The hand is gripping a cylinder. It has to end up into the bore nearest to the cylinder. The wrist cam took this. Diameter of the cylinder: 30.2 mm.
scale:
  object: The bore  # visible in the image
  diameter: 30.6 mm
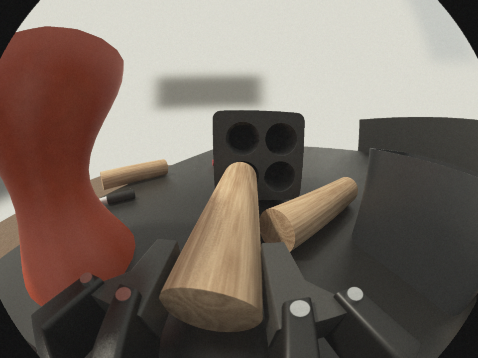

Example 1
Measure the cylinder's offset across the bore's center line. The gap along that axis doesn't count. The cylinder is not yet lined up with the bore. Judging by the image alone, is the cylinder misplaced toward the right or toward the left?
Toward the left
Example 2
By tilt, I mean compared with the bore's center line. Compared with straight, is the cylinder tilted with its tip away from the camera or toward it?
It's tilted with its tip toward the camera.
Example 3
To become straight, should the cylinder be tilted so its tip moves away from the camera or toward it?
It should be tilted so its tip moves away from the camera.
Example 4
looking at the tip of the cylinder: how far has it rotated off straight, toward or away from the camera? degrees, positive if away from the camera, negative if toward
-2.9°
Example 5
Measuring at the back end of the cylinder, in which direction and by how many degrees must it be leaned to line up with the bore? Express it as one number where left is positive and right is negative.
-4.5°
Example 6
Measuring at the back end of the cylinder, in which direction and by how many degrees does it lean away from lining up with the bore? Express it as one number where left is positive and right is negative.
+4.5°
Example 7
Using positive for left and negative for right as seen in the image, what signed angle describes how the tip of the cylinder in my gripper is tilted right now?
-4.5°
